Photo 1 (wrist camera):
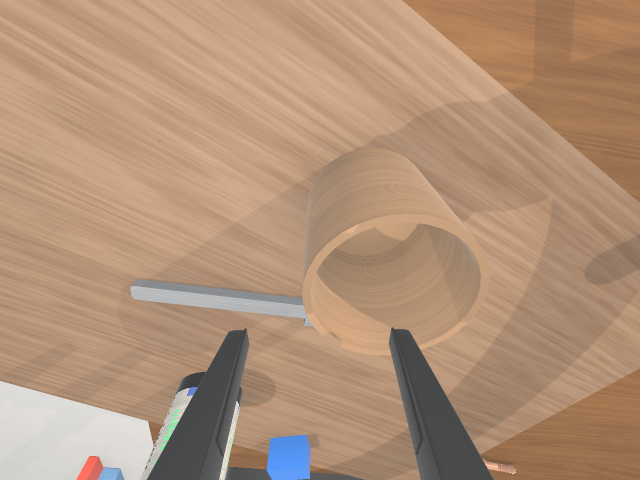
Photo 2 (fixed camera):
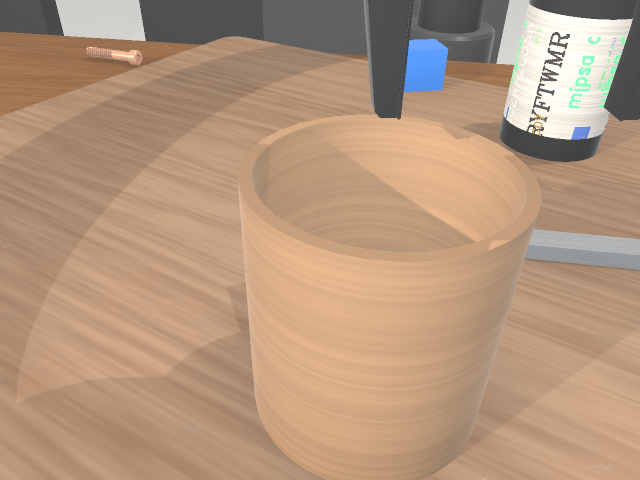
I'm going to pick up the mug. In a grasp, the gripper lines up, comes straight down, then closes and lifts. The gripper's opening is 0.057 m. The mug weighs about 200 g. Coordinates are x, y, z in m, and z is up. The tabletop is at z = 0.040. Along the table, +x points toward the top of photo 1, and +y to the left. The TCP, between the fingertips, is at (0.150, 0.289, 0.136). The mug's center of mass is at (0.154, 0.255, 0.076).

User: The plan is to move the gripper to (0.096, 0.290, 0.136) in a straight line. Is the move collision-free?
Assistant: Yes
